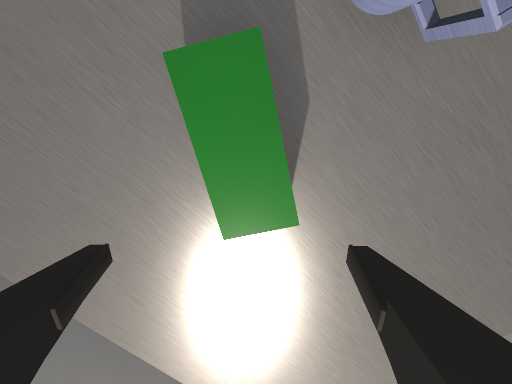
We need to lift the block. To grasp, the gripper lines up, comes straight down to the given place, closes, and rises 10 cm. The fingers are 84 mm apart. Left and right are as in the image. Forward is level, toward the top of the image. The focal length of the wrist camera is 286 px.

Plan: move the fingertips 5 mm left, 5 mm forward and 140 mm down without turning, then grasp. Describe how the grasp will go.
It's held firmly, and lifts cleanly.
